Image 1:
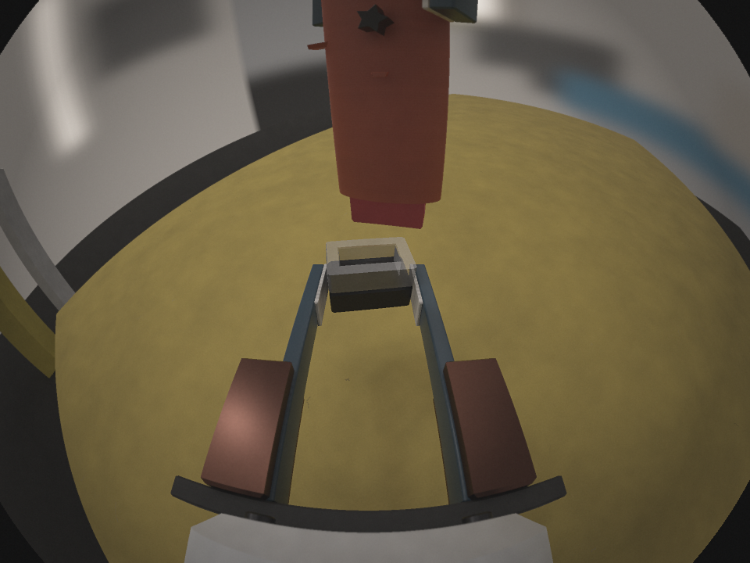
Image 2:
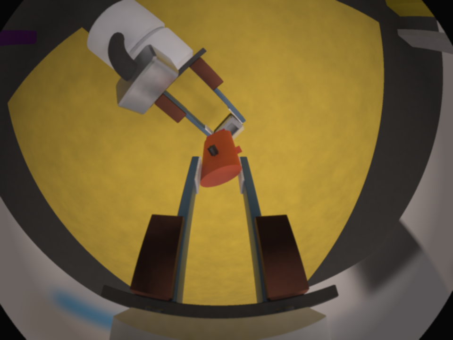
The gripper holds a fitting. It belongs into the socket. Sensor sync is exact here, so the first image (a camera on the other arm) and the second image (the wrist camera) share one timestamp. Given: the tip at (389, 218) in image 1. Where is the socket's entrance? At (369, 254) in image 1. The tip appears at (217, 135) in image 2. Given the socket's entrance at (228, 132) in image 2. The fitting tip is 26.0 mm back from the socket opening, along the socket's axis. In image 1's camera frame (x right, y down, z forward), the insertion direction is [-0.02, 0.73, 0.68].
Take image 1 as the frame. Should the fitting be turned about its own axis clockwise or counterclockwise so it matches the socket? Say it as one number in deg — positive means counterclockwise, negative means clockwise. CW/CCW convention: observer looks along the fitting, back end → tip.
+23
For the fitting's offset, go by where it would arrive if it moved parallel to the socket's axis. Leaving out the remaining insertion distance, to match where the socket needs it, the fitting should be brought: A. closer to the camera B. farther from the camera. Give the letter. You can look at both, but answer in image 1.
B
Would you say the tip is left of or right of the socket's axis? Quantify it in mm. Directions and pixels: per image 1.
6.4 mm right
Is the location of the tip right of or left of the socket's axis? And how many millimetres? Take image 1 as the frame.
6.4 mm right
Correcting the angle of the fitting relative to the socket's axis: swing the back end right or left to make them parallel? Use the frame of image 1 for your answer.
right
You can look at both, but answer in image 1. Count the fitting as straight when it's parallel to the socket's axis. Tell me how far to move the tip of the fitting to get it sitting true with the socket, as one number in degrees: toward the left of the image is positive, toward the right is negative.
4°
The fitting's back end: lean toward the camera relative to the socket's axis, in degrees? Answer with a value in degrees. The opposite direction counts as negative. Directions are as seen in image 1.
+1
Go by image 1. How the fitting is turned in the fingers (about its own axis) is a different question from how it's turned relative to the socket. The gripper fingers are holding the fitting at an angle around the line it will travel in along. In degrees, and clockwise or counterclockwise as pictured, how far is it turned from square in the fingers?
27 degrees, counterclockwise
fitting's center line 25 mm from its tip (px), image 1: (388, 141)
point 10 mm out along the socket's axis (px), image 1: (369, 234)
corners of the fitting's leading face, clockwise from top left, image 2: (206, 136), (223, 128), (227, 134), (210, 142)
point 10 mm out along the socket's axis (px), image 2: (229, 136)
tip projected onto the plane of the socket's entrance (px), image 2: (217, 127)
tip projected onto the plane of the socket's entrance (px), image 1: (384, 278)
